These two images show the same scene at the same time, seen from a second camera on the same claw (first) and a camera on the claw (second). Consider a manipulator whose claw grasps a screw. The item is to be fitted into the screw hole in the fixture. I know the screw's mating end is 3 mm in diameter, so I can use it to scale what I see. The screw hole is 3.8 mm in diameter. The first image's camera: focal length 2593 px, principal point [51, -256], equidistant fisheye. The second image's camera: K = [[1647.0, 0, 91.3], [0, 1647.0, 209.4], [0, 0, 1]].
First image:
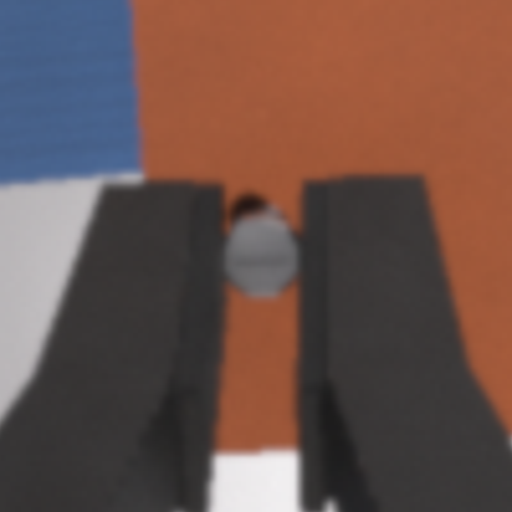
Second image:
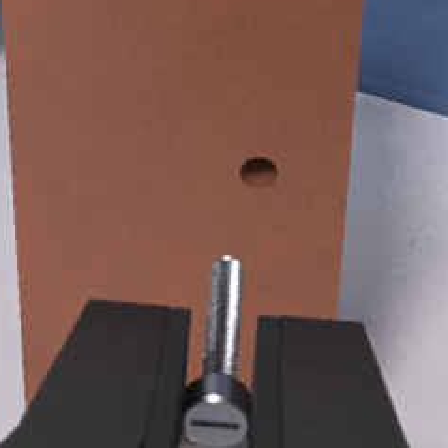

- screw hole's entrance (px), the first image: [250, 214]
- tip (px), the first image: [271, 225]
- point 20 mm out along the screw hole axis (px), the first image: [239, 242]
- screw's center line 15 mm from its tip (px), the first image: [264, 248]
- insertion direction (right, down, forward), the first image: [0.12, 0.08, 0.99]
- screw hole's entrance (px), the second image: [258, 173]
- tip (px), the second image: [228, 268]
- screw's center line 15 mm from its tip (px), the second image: [219, 376]
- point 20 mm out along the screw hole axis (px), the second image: [251, 299]
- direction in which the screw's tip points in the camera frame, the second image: [0.12, -0.58, 0.81]
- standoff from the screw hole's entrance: 14.9 mm
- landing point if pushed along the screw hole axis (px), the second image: [235, 176]
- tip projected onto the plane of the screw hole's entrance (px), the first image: [277, 206]

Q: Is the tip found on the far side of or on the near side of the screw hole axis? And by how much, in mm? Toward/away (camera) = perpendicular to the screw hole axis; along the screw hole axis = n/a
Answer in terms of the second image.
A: 0.6 mm to the far side

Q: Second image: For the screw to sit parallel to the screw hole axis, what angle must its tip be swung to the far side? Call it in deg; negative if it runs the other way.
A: 0.0
